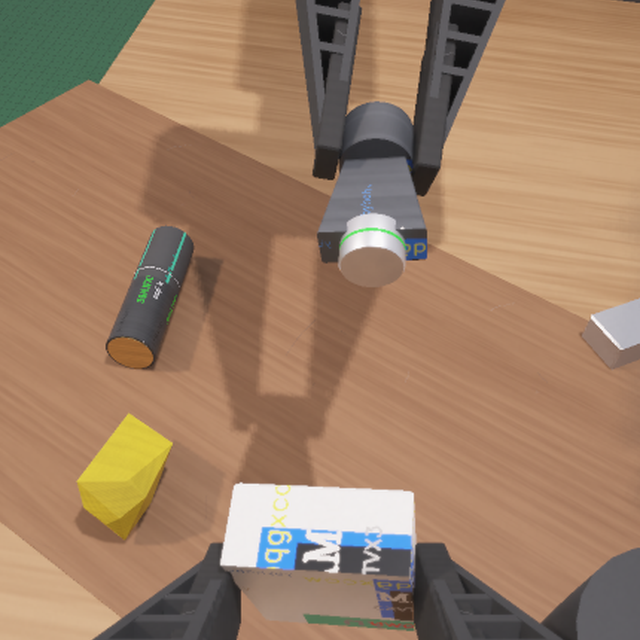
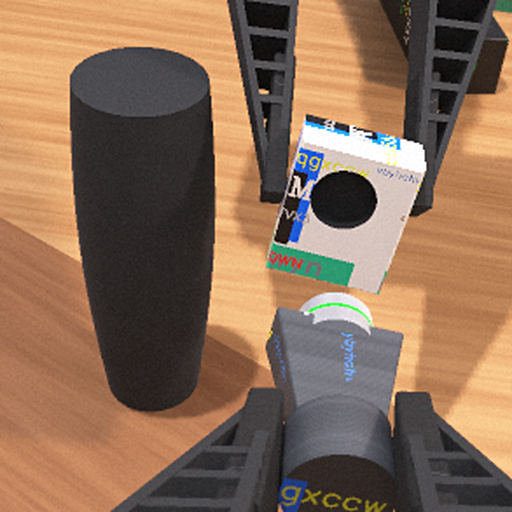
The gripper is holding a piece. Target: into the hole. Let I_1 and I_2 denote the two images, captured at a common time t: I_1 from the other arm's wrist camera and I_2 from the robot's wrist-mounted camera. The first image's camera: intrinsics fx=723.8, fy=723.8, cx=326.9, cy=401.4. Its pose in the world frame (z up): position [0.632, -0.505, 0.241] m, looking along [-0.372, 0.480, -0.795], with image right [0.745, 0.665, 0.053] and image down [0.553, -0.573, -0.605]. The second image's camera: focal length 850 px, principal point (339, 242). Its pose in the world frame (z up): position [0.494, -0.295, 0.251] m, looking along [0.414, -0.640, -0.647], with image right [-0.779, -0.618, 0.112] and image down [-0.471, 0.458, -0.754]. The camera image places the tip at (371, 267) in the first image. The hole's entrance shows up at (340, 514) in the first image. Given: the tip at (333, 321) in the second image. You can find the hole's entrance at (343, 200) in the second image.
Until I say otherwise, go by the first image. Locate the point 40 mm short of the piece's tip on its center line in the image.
(376, 147)
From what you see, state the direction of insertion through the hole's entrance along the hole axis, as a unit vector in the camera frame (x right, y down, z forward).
[-0.10, 0.87, -0.48]
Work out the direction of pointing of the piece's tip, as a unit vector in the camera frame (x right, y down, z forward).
[-0.06, 0.88, -0.48]
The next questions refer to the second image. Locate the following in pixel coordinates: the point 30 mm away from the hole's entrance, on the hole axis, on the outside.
(341, 262)
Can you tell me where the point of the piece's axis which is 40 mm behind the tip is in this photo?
(337, 469)
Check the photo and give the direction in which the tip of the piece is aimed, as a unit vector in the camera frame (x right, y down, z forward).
[-0.02, -0.53, 0.85]
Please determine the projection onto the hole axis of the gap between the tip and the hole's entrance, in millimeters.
59.9 mm
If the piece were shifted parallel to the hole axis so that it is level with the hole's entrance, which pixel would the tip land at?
(339, 184)
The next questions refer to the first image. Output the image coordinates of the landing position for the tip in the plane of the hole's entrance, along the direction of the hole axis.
(350, 506)
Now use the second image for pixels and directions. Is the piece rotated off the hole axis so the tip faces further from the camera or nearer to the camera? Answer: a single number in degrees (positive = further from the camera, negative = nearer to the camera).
0
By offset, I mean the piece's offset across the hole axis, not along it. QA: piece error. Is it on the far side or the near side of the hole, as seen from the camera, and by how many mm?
Near side, 4.9 mm
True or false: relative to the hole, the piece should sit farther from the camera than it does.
True
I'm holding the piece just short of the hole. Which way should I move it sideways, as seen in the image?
Right.
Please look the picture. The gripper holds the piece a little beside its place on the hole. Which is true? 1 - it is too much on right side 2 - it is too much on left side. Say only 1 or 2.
2
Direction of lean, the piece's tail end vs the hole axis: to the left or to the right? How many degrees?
right, 2°
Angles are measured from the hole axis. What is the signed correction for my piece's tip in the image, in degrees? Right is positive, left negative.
2°
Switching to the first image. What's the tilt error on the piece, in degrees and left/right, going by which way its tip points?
2° right
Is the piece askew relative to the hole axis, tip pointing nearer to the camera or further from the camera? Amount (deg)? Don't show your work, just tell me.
0°
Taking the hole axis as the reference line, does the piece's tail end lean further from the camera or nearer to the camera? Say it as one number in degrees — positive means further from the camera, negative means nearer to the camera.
0
